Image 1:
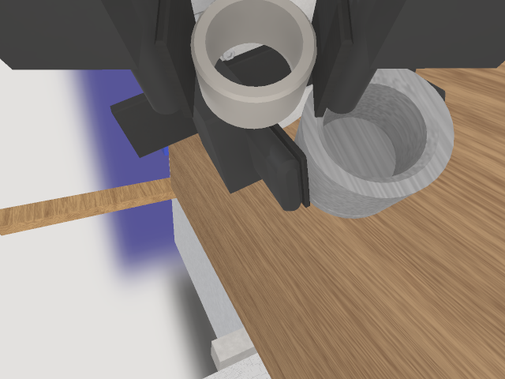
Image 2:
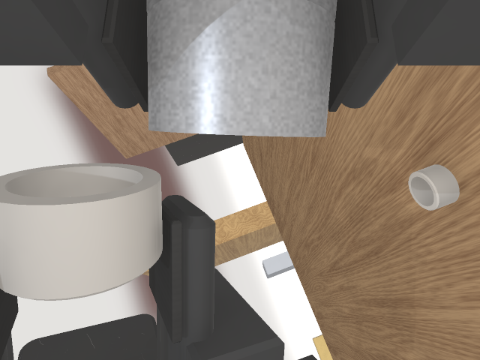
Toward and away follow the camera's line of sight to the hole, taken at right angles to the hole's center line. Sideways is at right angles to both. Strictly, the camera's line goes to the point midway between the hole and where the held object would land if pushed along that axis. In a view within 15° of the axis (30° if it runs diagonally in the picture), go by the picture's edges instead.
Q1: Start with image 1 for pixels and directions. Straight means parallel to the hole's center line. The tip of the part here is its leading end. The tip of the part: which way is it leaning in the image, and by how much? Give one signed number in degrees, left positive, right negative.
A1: 3°
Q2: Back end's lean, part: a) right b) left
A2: a
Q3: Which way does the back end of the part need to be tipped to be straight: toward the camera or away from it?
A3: The back end needs to be tipped away from the camera.
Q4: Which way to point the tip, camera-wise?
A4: Toward the camera.
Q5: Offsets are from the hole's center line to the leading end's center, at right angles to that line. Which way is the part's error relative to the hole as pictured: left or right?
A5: Left
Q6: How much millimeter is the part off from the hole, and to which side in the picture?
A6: 33.5 mm to the left
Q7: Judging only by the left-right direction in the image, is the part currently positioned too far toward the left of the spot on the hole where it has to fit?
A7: Yes
